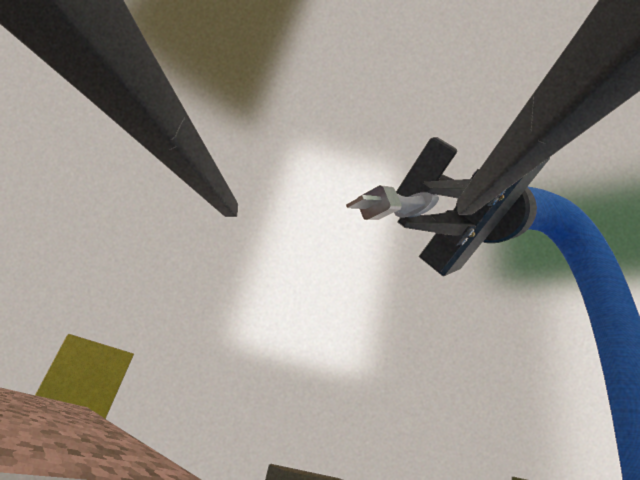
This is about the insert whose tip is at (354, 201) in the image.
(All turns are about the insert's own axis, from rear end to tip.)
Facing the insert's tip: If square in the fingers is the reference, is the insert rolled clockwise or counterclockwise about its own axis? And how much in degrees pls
30 degrees clockwise
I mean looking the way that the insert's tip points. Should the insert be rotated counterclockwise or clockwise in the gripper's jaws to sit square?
clockwise
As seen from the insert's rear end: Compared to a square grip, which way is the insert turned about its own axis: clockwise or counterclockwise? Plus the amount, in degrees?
30 degrees counterclockwise
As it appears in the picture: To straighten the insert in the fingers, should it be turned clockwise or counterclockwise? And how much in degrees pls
30 degrees counterclockwise
